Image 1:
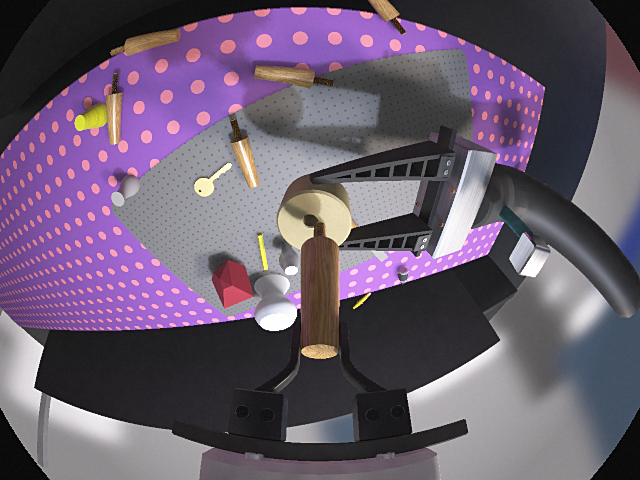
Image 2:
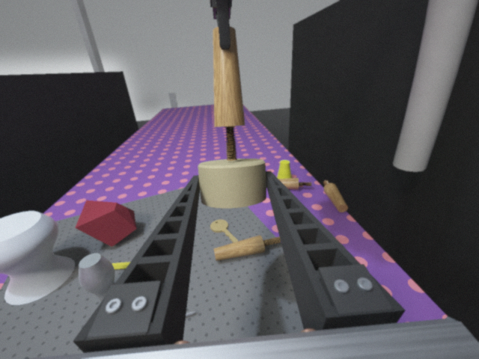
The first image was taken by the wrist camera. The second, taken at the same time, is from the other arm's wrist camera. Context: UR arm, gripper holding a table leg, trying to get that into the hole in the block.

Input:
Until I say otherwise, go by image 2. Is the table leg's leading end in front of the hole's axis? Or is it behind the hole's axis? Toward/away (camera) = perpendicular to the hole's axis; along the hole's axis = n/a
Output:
in front
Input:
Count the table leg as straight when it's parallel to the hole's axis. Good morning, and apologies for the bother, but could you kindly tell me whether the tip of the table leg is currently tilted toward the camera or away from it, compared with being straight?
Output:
Away
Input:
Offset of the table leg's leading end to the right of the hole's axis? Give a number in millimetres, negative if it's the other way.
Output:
-2.7
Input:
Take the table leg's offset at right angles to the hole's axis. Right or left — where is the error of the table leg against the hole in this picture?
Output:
Left
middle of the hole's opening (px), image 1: [309, 221]
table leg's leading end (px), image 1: [320, 226]
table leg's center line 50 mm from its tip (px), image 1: [320, 288]
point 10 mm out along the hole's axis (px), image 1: [308, 230]
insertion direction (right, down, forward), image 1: [0.06, -0.62, 0.78]
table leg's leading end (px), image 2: [231, 159]
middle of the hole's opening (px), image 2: [235, 161]
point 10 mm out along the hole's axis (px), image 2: [234, 147]
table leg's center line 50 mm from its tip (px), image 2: [227, 85]
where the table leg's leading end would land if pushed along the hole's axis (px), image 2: [232, 162]
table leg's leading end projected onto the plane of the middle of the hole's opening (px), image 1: [320, 225]
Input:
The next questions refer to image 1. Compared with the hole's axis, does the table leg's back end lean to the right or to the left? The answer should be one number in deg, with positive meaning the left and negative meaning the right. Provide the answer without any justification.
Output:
-3
